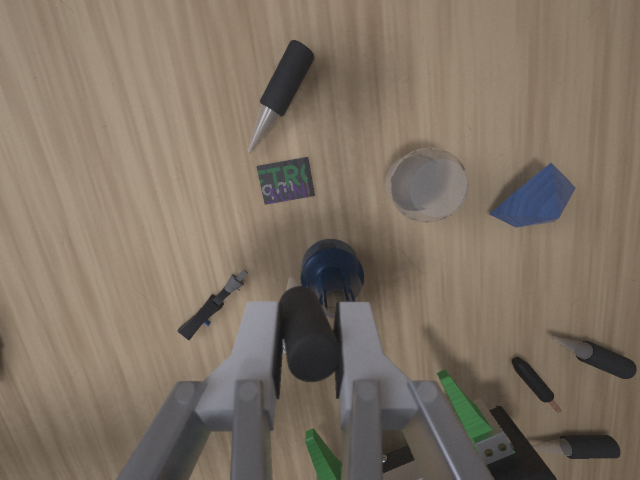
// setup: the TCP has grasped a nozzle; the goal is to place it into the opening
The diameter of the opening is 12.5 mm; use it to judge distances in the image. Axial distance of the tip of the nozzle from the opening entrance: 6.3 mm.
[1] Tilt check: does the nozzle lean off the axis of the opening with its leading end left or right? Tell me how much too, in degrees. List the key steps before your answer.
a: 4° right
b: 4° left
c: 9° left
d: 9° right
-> Leading end at [291, 279]
50 mm back along its center line: [307, 334]
If it were straight, that would be at [281, 337]
The difference has a component of 26.1 px right
At about 3.19 px/mm, that's 26.1 / 3.19 = 8.2 mm
Its tail end leans asin(8.2 / 50) = 9° that way, so its leading end points left
Answer: c
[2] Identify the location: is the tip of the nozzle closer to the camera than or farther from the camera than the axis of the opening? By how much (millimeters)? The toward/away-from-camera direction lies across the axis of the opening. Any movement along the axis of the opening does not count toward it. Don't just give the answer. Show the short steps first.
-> Leading end at [291, 279], opening at [336, 302]
Gap along the axis ≈ 6.3 mm
Pushed straight in, it lands at [291, 274]
Its miss has a component of 29.5 px closer to the camera
Scale that way ≈ 1.9 px/mm
Offset = 29.5 / 1.9 = 15.5 mm
Answer: Closer, 15.5 mm
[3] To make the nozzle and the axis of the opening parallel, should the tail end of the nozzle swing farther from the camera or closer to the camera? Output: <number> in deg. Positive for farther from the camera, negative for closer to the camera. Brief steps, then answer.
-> Leading end at [291, 279]
50 mm back along its center line: [307, 334]
If it were straight, that would be at [281, 337]
The difference has a component of 0.4 px closer to the camera
At about 2.86 px/mm, that's 0.4 / 2.86 = 0.1 mm
Its tail end leans asin(0.1 / 50) = 0° that way
Answer: 0
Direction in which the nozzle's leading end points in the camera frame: [-0.19, -0.23, 0.95]
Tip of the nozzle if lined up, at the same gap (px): [337, 308]
